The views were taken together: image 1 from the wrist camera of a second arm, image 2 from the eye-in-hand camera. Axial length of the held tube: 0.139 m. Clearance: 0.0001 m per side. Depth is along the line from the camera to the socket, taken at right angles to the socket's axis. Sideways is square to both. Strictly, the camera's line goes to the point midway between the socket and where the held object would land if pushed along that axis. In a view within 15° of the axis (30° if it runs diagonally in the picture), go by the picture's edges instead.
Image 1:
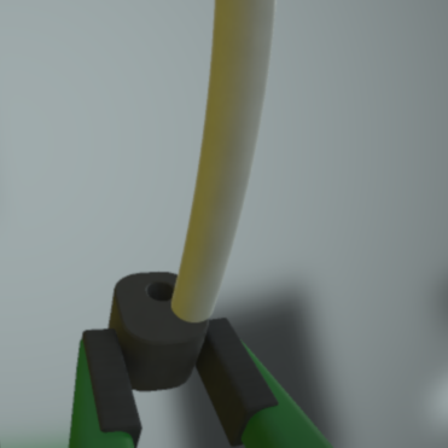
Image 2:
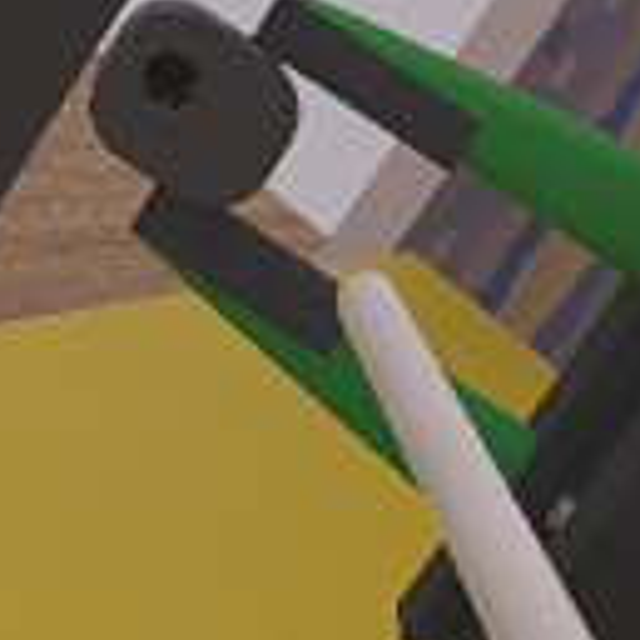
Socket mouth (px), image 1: (161, 290)
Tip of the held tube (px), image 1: (192, 305)
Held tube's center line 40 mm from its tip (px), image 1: (239, 70)
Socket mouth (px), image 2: (170, 81)
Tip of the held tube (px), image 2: (365, 300)
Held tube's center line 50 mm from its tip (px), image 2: (455, 473)
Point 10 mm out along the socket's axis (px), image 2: (172, 91)
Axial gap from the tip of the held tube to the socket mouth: 24.4 mm
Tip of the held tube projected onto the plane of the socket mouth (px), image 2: (343, 256)
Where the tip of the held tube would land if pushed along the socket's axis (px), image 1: (164, 393)

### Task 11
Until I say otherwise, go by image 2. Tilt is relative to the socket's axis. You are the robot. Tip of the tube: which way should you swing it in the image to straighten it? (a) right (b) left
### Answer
a

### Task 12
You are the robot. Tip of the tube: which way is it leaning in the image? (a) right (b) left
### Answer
b

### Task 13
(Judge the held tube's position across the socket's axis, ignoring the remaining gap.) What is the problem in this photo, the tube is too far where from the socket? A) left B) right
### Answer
B

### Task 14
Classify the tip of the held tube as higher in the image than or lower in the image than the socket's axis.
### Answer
Lower

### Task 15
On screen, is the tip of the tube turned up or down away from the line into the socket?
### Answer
up
